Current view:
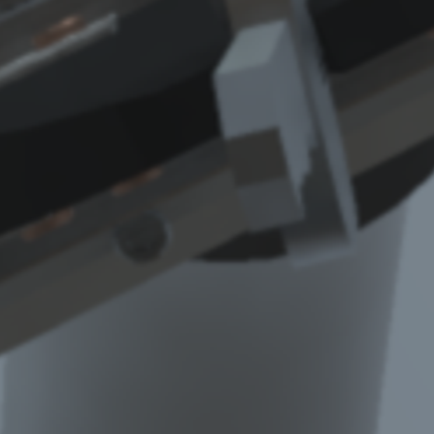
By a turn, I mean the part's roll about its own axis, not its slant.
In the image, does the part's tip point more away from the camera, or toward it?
toward
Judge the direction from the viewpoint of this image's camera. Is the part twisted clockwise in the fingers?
yes
